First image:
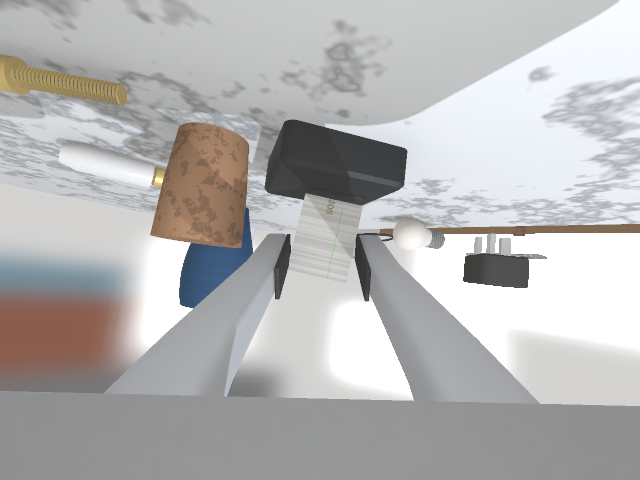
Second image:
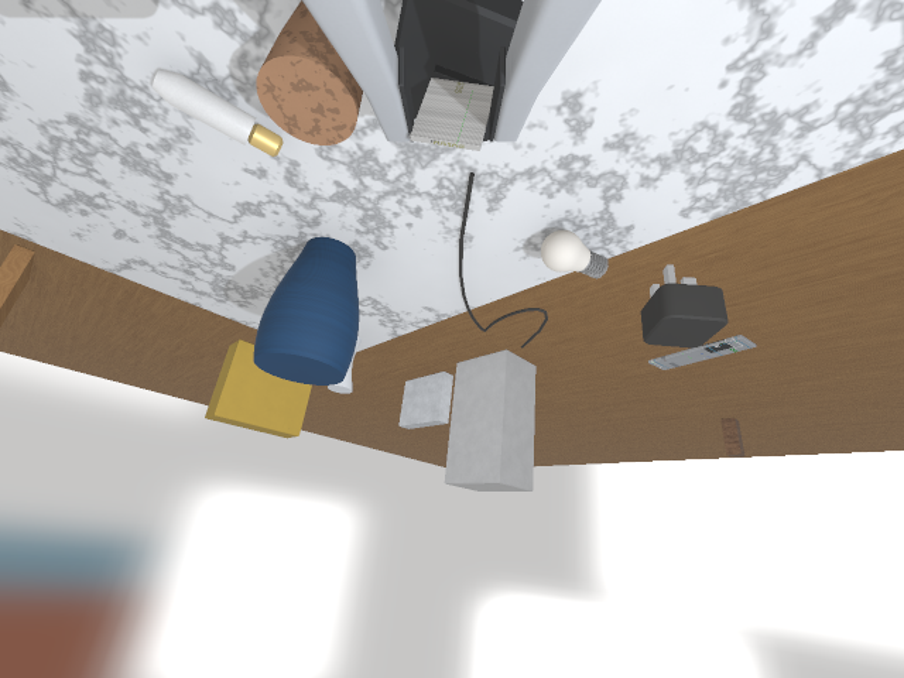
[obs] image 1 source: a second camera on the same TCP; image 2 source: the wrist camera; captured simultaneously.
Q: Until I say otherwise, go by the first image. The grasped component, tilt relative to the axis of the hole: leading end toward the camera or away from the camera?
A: away

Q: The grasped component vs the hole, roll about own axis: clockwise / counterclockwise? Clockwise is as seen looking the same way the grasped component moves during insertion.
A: counterclockwise

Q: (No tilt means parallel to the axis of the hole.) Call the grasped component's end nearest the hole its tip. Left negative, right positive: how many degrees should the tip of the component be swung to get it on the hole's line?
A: -6°

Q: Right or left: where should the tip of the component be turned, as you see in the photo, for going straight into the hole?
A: left

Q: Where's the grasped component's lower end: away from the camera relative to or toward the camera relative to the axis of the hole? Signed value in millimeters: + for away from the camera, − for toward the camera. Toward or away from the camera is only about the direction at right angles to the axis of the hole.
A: 0
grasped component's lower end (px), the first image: (334, 200)
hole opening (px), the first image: (337, 193)
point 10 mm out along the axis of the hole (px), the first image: (334, 216)
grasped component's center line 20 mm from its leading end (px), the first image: (323, 247)
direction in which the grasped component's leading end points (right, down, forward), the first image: [0.23, -0.96, 0.14]
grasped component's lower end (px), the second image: (463, 84)
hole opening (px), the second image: (467, 80)
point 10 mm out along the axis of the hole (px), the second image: (464, 98)
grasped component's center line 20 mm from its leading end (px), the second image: (452, 120)
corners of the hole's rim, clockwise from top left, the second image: (436, 65), (499, 88), (496, 94), (434, 71)
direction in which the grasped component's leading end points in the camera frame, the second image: [0.21, -0.87, 0.44]
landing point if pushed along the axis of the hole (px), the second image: (464, 79)
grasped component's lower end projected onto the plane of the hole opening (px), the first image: (335, 192)
